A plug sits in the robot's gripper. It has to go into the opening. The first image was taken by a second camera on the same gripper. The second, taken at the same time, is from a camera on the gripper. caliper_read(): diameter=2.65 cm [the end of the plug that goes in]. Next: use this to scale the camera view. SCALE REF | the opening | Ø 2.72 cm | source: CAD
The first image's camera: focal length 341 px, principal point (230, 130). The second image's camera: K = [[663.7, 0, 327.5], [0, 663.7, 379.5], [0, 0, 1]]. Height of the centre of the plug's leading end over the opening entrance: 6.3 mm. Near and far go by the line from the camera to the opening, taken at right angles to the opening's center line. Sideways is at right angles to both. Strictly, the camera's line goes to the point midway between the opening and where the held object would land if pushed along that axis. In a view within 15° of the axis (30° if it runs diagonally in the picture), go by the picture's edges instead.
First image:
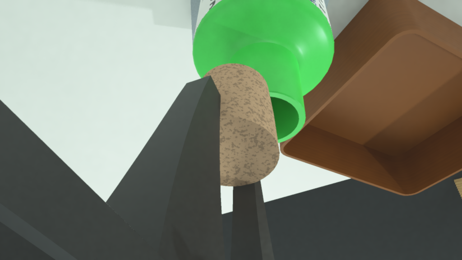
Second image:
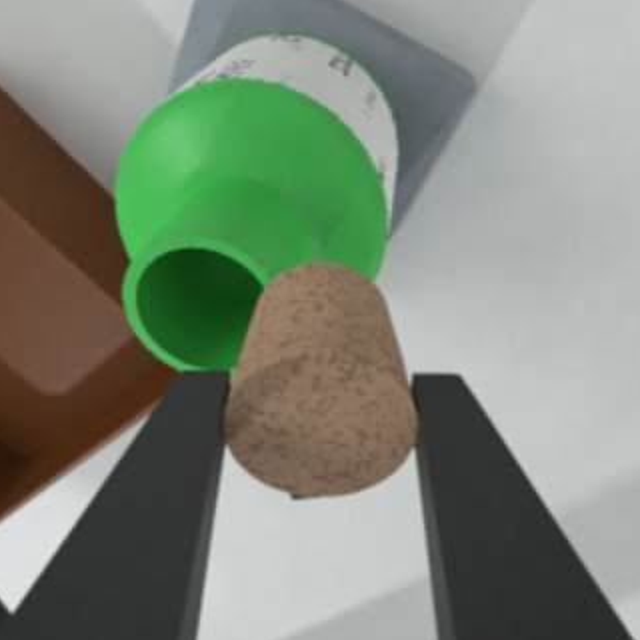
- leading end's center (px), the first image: (233, 93)
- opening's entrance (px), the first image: (264, 120)
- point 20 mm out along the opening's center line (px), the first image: (265, 162)
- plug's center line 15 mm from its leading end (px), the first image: (231, 122)
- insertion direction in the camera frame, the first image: [0.04, -0.77, 0.64]
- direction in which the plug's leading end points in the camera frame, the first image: [0.05, -0.68, 0.74]
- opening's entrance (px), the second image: (204, 312)
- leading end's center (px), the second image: (321, 322)
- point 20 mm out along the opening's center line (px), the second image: (172, 372)
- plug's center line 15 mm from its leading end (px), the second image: (321, 373)
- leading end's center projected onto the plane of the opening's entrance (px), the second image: (326, 304)
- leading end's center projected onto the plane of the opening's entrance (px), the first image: (234, 81)

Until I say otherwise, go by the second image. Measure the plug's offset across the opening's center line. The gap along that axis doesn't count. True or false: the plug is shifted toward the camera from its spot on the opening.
True

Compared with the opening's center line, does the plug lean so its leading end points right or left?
left
